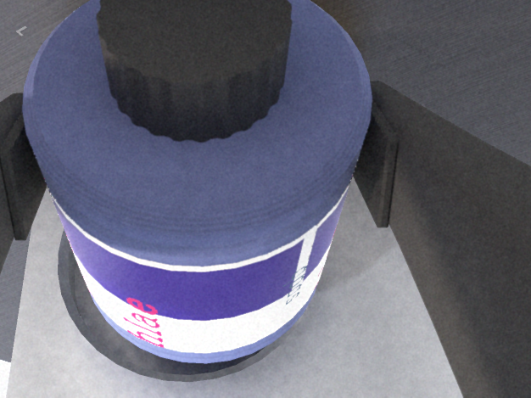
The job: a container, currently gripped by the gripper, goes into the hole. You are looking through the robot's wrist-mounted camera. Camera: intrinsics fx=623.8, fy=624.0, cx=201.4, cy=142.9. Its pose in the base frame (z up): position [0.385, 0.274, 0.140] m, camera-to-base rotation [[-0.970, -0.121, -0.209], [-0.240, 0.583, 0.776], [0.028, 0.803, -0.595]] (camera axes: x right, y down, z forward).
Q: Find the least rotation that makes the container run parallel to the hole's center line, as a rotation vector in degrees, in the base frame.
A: [0, 0, 0]
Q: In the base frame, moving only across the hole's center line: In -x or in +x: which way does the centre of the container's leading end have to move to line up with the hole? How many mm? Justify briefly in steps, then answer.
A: Move right ≈ -3.4 mm, along [-0.97, -0.26, -0.03]
Move away from the camera ≈ 3.3 mm, along [0.03, 0.01, -1.00]
x: -3.4 × -0.97 + 3.3 × 0.03 = 3.4 mm
Answer: +x, 3.4 mm
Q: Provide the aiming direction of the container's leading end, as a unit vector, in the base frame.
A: [-0.26, 0.97, 0.00]
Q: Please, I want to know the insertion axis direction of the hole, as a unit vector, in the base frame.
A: [-0.26, 0.97, 0.00]
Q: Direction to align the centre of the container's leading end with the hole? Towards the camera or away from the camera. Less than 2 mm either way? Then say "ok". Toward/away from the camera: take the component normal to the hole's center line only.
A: Away
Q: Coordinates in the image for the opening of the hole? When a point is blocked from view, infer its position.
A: [187, 248]
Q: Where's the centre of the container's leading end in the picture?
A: [202, 246]
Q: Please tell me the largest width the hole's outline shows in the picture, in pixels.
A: 243 px
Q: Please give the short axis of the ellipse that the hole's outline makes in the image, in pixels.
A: 219 px
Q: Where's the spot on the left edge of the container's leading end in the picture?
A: [93, 253]
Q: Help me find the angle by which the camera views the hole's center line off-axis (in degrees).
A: 27 degrees
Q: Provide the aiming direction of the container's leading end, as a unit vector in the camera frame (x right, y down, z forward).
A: [0.02, 0.59, 0.80]
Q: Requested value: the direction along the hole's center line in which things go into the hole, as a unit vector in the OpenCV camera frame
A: [0.02, 0.59, 0.80]
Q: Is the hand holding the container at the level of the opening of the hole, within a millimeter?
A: No
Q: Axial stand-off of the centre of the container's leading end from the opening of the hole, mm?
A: 7.1 mm
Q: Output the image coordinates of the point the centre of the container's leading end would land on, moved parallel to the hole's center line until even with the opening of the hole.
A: [202, 260]
